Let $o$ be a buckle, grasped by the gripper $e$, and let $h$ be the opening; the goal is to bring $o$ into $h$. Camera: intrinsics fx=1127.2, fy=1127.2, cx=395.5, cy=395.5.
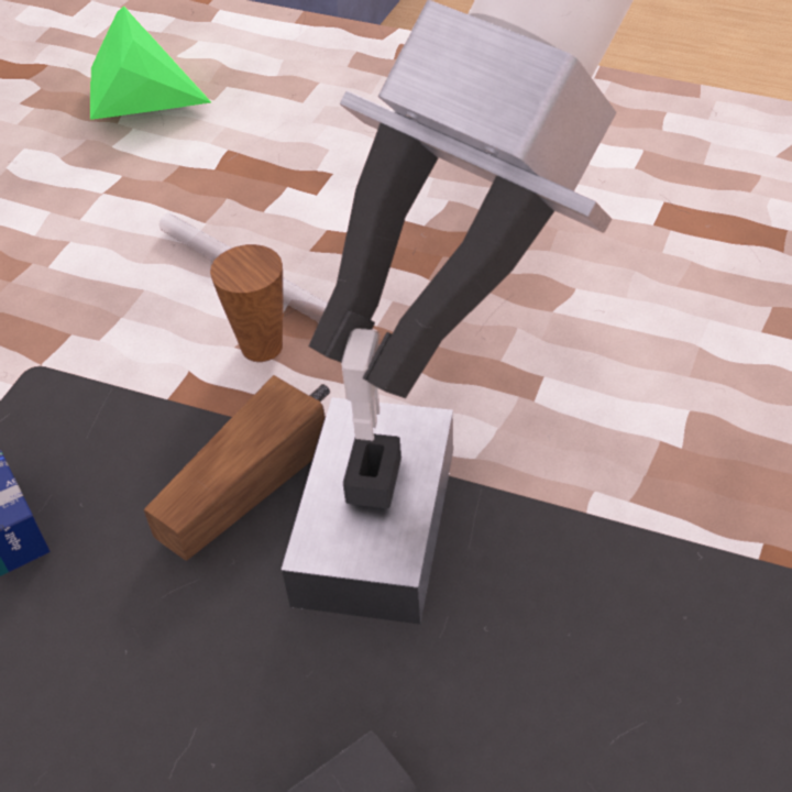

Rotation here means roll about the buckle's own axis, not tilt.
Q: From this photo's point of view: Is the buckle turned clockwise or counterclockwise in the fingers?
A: counterclockwise

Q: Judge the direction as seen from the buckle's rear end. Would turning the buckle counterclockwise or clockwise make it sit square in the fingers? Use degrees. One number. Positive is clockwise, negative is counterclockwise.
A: 30
